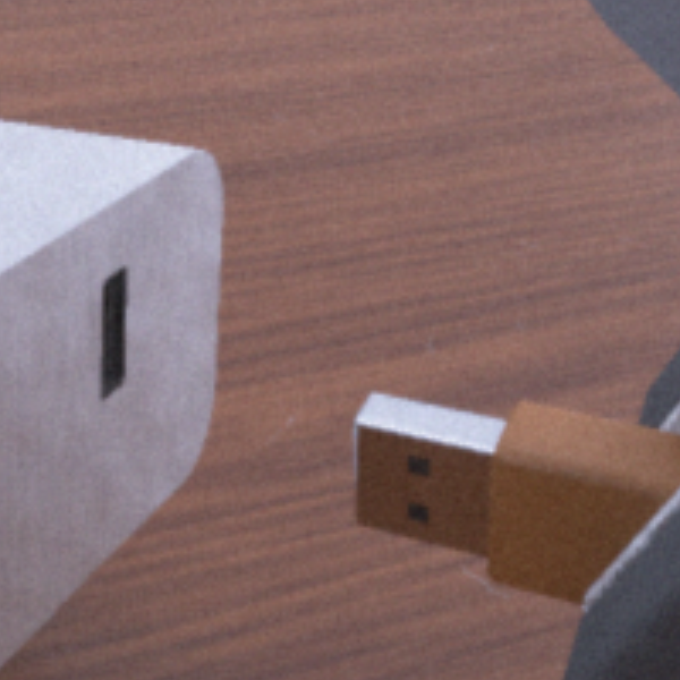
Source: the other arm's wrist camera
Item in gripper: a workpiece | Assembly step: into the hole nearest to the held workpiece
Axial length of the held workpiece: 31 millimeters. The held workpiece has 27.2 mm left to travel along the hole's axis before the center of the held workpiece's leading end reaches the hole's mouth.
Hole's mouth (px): (113, 333)
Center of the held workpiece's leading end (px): (362, 459)
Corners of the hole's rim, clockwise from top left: (103, 282), (125, 267), (123, 381), (101, 398)
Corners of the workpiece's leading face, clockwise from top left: (370, 390), (371, 495), (354, 525), (353, 420)
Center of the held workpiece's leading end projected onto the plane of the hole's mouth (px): (87, 394)
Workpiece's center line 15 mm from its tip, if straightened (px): (538, 500)
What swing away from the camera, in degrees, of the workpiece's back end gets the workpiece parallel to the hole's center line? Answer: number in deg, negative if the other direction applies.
0
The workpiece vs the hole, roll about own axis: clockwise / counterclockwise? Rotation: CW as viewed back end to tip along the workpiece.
Counterclockwise
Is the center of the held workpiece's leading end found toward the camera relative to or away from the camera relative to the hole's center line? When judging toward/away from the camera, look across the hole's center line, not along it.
Toward
